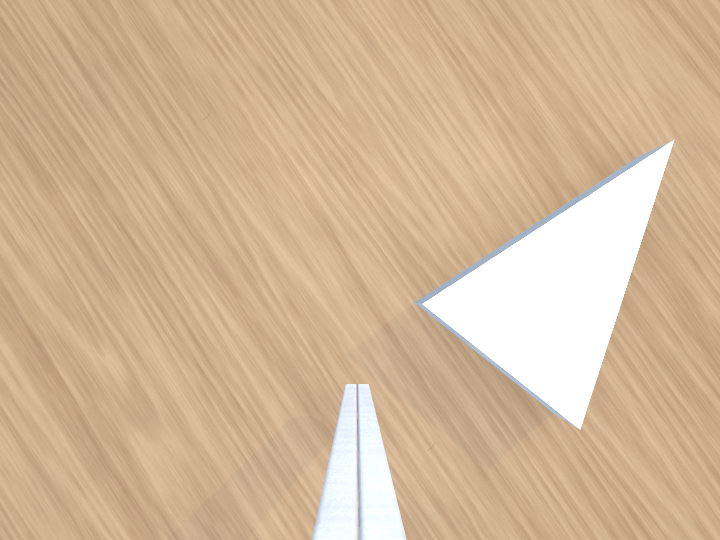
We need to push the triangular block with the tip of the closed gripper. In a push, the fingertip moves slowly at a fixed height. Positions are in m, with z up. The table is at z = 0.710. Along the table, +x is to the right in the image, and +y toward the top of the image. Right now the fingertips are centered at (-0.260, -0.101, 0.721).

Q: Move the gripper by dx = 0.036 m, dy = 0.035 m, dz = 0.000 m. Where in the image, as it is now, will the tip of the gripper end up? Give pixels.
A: (461, 297)

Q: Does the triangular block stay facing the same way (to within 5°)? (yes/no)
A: no
